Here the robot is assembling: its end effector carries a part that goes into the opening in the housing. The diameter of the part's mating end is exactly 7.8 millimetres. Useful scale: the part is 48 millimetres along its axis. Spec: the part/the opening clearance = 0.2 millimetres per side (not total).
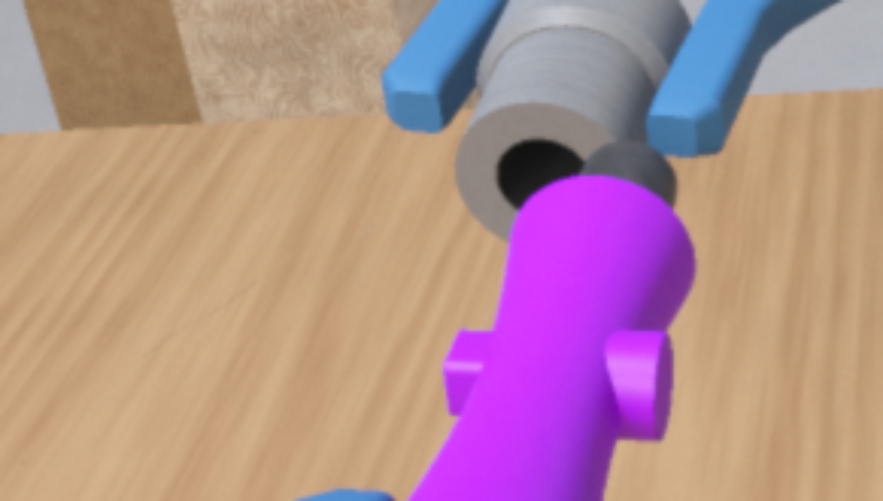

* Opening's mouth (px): (544, 179)
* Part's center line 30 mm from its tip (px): (542, 421)
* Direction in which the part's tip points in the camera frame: [0.10, -0.42, 0.90]
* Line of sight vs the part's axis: 33 degrees
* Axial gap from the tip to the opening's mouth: 0.0043 m
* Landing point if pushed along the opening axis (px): (640, 151)
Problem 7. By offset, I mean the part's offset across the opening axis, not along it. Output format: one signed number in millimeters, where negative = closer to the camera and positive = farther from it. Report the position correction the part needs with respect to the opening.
5.9
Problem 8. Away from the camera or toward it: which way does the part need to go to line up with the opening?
away
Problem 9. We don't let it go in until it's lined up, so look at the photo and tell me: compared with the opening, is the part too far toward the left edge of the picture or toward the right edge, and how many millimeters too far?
Toward the right edge, 6.6 mm
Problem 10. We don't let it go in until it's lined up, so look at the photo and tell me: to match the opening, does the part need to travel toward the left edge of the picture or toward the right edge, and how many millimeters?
Toward the left edge, 6.6 mm
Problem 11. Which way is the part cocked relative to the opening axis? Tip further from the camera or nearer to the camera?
Further
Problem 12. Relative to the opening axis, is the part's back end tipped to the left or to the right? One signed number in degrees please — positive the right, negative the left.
-1
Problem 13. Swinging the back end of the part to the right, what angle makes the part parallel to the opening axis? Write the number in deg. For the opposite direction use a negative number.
1
